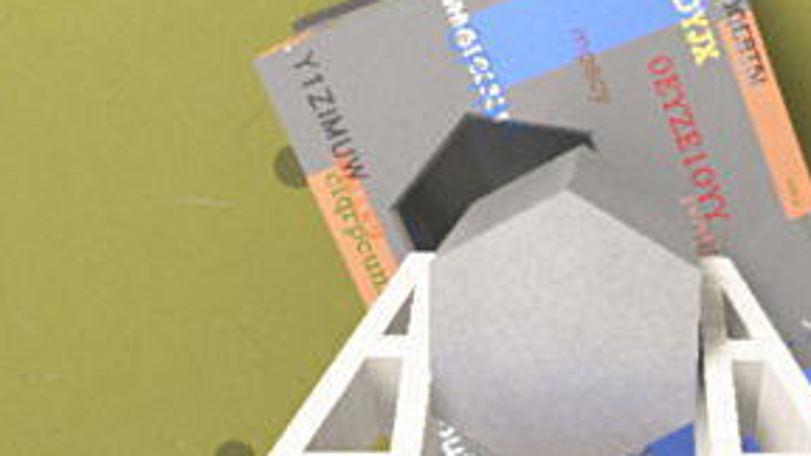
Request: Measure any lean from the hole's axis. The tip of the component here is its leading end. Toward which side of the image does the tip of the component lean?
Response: Right
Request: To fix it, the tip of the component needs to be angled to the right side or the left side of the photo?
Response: It needs to be angled to the left side.
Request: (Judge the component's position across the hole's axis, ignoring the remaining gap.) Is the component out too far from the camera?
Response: Yes
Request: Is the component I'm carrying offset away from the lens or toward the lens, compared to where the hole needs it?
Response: It's offset away from the lens.
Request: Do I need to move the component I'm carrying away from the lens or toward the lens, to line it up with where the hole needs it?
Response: I need to move it toward the lens.
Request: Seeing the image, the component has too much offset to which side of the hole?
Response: The right
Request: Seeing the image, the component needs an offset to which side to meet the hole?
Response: The left
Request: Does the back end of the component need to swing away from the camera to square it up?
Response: Yes
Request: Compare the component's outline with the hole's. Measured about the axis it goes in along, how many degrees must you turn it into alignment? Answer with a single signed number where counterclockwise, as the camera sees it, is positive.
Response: +22 degrees
